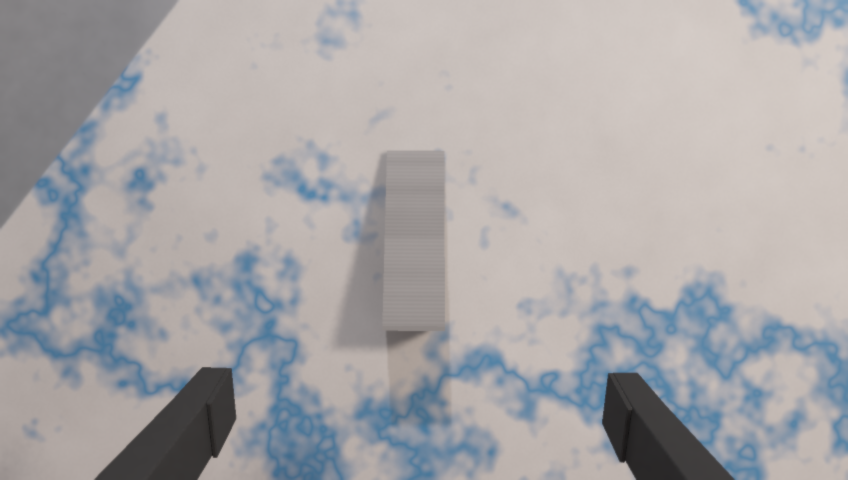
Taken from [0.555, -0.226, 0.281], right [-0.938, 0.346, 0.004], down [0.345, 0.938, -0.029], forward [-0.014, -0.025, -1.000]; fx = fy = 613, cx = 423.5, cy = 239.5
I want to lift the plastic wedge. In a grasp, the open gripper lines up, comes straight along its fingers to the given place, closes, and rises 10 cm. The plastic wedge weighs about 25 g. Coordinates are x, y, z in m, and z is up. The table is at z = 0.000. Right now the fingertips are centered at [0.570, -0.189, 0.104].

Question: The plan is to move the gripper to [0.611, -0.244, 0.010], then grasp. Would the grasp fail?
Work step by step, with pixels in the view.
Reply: Open fingertips: [170, 261] and [410, 264]
Their height above the table: 0.010 m
Way in: a finger hits the plastic wedge at [429, 294].
Answer: Yes

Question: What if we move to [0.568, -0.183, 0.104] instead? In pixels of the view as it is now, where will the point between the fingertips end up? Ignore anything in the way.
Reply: [432, 416]

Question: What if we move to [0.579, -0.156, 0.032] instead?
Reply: [427, 441]

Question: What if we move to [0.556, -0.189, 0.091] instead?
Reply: [460, 371]

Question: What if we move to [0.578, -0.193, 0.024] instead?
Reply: [397, 351]

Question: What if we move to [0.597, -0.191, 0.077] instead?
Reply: [340, 400]

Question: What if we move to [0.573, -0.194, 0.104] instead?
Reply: [402, 384]

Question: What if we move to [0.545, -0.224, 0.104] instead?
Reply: [460, 253]
